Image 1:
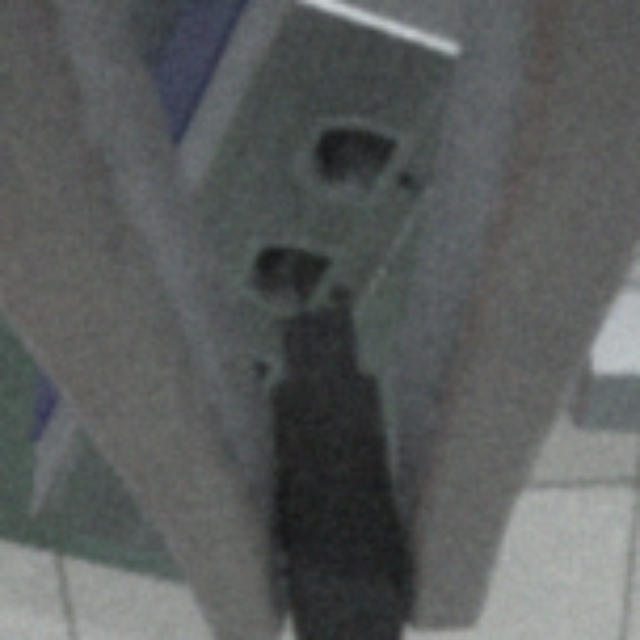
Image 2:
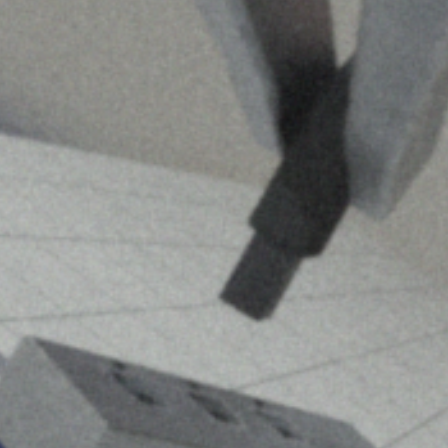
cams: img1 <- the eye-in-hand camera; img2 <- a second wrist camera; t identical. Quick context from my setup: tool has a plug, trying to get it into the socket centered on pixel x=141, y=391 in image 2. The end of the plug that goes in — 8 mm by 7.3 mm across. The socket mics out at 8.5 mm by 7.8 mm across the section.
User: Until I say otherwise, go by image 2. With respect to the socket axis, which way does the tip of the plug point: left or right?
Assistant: Right
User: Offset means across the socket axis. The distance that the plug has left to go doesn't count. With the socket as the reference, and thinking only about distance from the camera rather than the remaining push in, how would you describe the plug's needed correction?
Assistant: Closer to the camera
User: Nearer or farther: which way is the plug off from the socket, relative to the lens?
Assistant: Farther
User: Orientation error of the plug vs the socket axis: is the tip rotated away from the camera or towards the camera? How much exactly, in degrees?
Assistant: Away, 1 degree
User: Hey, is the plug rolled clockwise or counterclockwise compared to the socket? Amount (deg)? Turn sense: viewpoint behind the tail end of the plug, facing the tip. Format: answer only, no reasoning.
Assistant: Counterclockwise, 27 degrees
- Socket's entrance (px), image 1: (348, 160)
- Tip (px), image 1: (317, 336)
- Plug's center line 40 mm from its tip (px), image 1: (350, 625)
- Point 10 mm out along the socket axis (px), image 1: (353, 221)
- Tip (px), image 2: (244, 309)
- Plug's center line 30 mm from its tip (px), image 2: (340, 139)
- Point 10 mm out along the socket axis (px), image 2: (177, 334)
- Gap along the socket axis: 17.0 mm
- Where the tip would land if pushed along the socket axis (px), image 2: (185, 401)
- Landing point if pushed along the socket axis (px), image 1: (311, 229)
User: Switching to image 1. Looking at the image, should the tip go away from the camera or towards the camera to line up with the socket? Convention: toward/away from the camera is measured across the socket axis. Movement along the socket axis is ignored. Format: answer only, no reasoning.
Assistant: Towards
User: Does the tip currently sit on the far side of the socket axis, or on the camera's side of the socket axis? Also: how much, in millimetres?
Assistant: Far side, 9.1 mm
